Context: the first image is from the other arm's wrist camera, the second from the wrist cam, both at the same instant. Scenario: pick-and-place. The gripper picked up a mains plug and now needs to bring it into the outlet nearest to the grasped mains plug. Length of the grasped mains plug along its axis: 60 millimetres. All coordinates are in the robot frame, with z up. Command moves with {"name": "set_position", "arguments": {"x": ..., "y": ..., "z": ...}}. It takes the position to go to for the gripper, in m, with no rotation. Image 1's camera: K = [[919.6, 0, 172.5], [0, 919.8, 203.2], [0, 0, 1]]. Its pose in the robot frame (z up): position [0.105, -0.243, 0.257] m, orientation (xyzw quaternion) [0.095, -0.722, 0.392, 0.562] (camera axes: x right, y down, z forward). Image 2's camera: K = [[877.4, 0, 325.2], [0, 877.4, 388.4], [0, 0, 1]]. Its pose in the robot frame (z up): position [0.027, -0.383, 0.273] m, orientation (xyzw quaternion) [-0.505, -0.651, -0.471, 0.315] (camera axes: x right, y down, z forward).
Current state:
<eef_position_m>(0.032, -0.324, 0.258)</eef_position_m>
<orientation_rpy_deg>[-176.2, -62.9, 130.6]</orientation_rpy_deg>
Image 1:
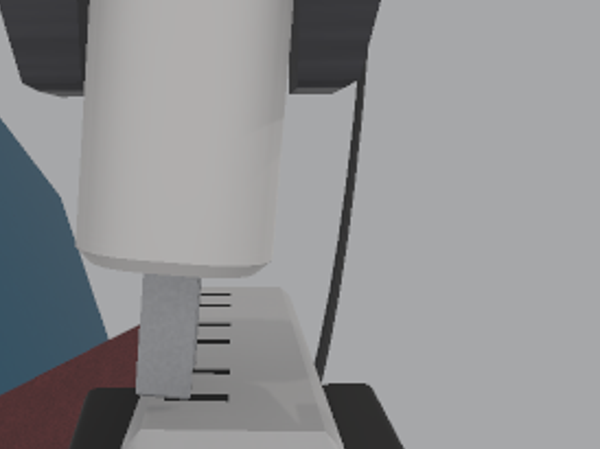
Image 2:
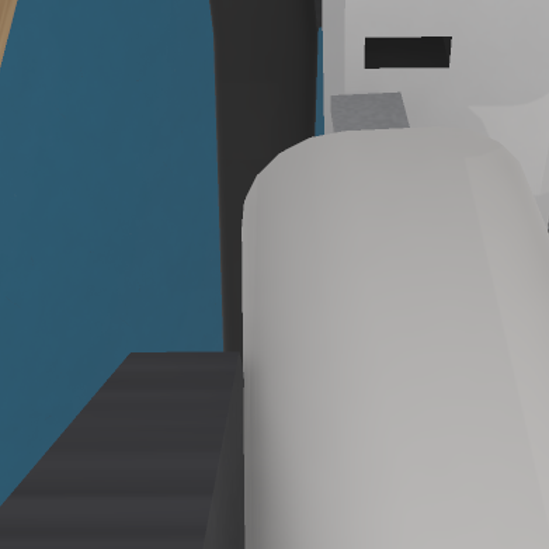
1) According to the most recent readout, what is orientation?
[-176.2, -62.9, 130.6]
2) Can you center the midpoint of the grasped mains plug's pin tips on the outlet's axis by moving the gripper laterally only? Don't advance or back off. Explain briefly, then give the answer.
Now at (0.032, -0.324, 0.258)
Move by (-0.004, -0.001, 0.003)
x: 0.032 - 0.004 = 0.028
y: -0.324 - 0.001 = -0.325
z: 0.258 + 0.003 = 0.261
Final answer: {"name": "set_position", "arguments": {"x": 0.028, "y": -0.325, "z": 0.261}}
